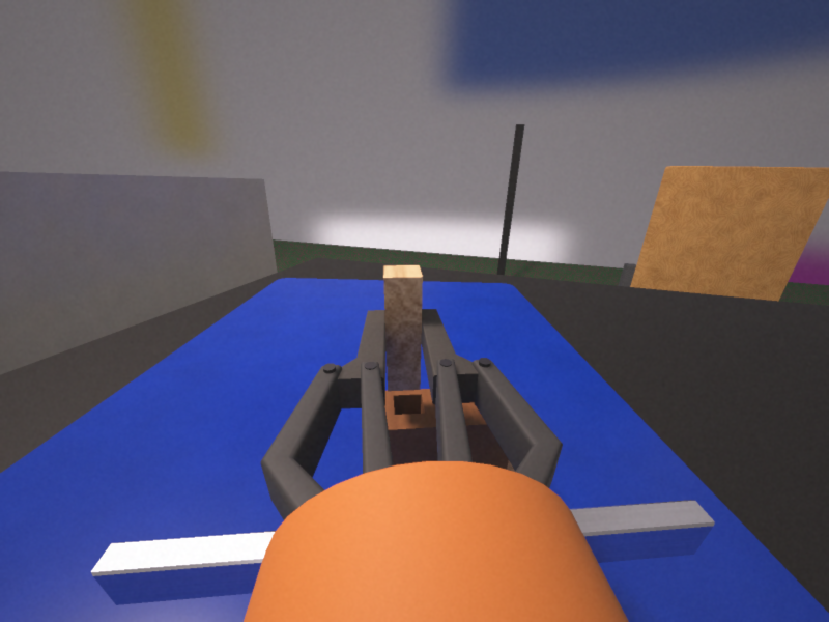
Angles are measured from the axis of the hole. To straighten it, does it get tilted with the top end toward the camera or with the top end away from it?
Top away
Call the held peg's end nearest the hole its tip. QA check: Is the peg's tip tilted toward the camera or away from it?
The tip is tilted 4° away from the camera.
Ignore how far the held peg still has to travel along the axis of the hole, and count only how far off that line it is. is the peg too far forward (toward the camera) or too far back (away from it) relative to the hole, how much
too far forward, 6.0 mm
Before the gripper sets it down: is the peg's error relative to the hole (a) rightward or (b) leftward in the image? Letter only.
b
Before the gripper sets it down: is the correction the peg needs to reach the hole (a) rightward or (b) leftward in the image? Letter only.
a
